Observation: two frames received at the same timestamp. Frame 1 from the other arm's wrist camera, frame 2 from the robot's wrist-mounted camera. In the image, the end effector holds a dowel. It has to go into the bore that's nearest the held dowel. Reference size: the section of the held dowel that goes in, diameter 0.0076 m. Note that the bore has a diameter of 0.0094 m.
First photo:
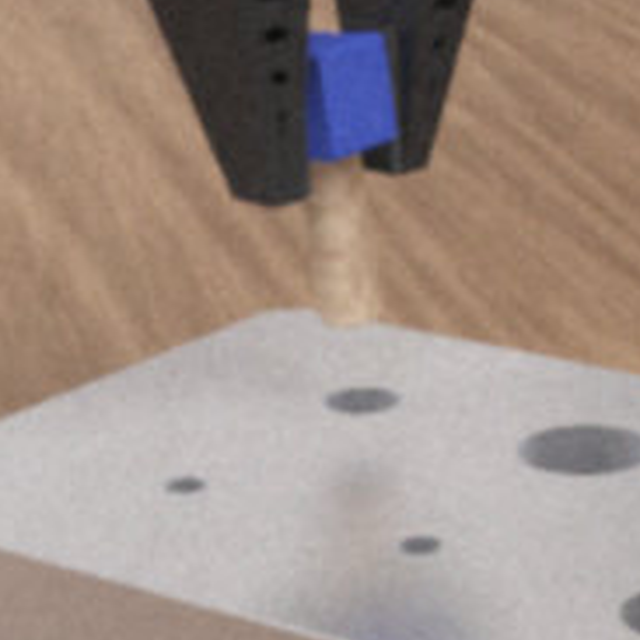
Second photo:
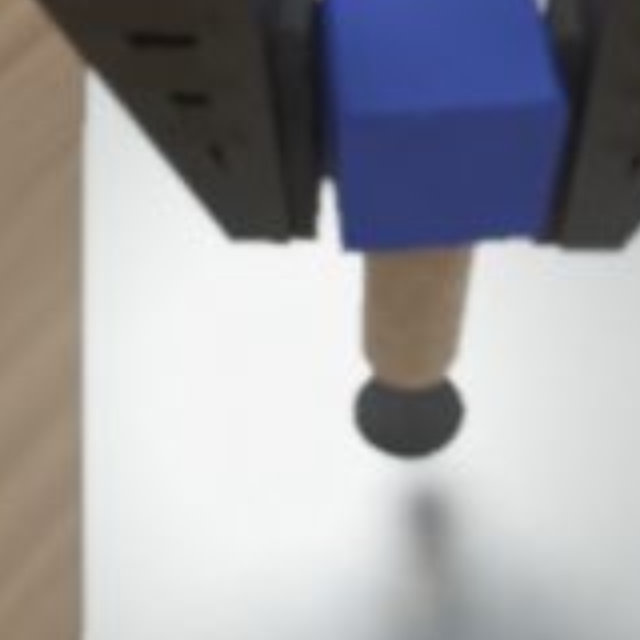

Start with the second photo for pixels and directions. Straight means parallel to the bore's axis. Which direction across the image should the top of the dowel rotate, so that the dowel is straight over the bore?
Left
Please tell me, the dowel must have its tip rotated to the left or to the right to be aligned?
To the right.
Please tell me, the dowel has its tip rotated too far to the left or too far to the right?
Too far to the left.
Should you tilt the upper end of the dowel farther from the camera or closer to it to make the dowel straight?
farther
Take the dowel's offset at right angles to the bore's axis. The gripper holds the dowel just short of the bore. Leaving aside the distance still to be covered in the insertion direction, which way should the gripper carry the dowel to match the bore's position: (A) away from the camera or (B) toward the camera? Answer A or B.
A
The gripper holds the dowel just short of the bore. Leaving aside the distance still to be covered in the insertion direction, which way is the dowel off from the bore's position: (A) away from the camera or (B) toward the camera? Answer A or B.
B
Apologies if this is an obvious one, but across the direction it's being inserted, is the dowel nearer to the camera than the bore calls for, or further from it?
nearer
